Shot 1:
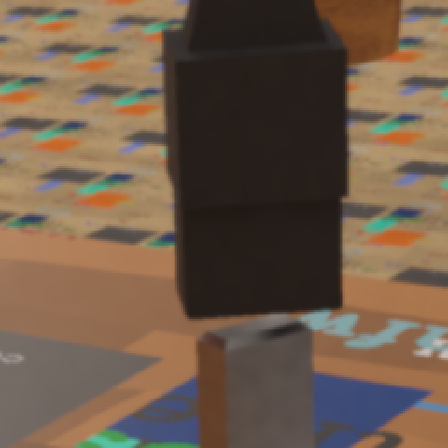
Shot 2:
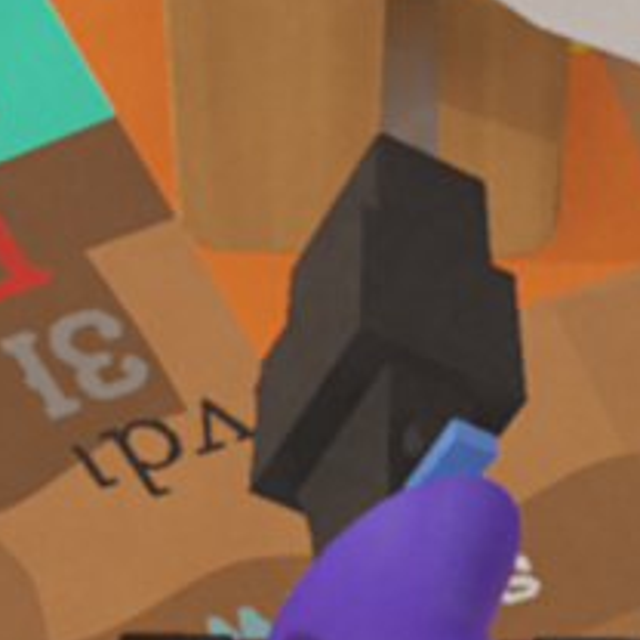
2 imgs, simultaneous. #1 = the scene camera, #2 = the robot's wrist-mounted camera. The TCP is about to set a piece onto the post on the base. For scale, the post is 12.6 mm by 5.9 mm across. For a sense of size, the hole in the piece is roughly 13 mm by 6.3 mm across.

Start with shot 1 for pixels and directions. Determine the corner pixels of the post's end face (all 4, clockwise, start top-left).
(207,331), (280,312), (300,320), (226,339)
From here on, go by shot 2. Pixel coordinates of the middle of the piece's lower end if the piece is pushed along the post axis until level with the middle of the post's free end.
(386,215)
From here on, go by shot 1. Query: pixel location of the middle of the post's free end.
(254,326)
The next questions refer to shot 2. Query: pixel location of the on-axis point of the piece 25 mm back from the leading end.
(385,395)
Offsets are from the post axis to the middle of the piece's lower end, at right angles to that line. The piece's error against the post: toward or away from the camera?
Toward
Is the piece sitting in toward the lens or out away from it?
in
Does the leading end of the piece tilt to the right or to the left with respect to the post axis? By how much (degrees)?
1° left
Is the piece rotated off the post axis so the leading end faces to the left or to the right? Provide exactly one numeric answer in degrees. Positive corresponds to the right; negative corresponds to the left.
-1
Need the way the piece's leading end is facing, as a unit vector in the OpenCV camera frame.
[0.02, -0.59, 0.81]
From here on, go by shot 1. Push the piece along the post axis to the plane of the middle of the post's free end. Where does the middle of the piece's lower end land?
(258,318)
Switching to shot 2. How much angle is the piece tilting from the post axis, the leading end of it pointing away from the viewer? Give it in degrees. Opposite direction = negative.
-1
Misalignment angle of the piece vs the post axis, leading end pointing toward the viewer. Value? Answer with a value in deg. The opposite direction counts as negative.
1
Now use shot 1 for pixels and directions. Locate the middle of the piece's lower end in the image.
(258,299)
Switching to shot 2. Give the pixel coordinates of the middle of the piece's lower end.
(386,228)
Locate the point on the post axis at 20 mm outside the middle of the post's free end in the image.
(404,359)
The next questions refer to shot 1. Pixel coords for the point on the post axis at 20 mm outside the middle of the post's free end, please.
(250,162)
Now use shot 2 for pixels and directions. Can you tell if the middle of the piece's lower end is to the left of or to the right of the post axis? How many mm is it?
2 mm left
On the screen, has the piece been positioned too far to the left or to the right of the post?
It has been positioned too far to the left.
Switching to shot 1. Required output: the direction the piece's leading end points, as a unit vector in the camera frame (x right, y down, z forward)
[0.08, 0.93, 0.37]
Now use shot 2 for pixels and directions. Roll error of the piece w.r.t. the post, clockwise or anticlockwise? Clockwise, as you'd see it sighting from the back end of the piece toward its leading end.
clockwise
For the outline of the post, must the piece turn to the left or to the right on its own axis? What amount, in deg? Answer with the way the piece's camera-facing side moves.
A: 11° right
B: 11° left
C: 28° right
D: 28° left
D
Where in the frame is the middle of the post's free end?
(406,234)
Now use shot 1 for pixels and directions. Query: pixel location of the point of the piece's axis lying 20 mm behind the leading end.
(254,137)
